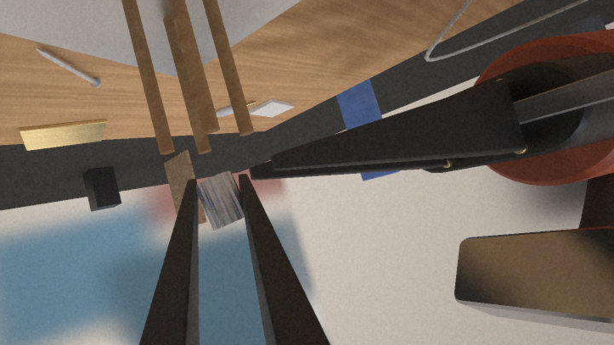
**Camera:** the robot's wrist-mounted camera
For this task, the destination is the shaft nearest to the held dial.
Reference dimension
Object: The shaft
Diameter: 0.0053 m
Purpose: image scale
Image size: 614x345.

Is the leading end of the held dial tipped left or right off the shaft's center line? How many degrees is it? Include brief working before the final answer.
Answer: Leading end at (212, 179)
10 mm back along its center line: (223, 203)
If it were straight, that would be at (219, 204)
The difference has a component of 4.3 px right
At about 2.65 px/mm, that's 4.3 / 2.65 = 1.6 mm
Its back end leans asin(1.6 / 10) = 9° that way, so its leading end points left
=> 9° left

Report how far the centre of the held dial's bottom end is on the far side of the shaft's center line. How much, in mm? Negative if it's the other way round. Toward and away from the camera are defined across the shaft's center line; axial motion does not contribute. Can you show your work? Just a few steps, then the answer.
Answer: Leading end at (212, 179), shaft at (204, 152)
Gap along the axis ≈ 12.2 mm
Pushed straight on, it lands at (204, 148)
Its miss has a component of 3.3 px towards the camera
Scale that way ≈ 0.52 px/mm
Offset = 3.3 / 0.52 = 6.3 mm
=> -6.3
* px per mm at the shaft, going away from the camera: 0.5
